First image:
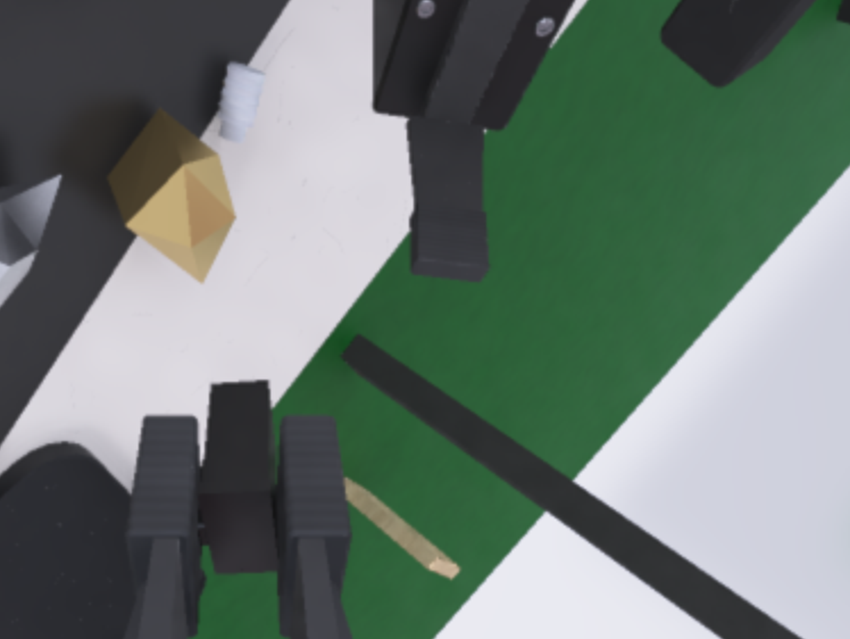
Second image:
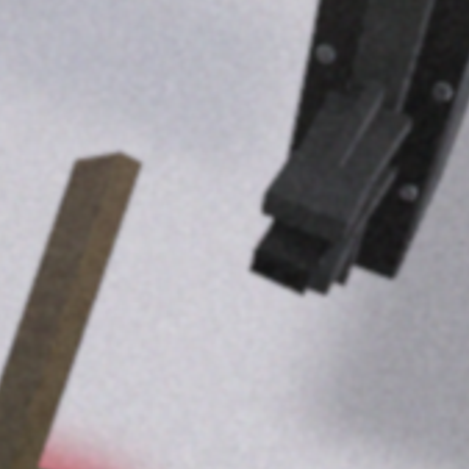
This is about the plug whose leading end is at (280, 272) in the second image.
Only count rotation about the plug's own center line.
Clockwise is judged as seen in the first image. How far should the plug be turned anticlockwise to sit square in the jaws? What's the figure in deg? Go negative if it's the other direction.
-6
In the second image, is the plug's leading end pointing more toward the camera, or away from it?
toward
